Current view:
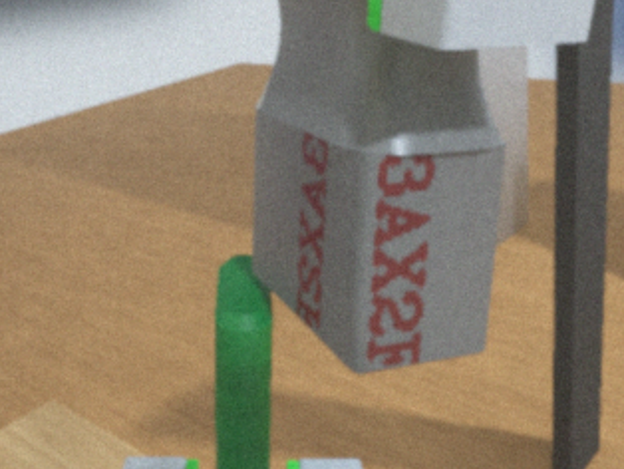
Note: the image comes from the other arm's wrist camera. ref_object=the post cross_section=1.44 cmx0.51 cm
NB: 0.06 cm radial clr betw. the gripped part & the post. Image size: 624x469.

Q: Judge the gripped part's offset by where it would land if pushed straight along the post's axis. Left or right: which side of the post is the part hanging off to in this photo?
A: right

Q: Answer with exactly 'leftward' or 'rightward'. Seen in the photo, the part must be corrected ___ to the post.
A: leftward

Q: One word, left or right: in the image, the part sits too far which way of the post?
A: right

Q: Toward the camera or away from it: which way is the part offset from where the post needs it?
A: Toward

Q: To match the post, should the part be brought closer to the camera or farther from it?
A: Farther

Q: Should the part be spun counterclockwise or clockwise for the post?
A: Clockwise

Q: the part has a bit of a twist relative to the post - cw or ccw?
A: ccw

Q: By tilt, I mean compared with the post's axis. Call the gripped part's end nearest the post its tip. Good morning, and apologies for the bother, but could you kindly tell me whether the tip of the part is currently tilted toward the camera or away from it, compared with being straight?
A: Toward

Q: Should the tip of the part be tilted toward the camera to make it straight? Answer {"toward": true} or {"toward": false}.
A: {"toward": false}

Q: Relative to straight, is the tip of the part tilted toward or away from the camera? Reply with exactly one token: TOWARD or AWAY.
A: TOWARD
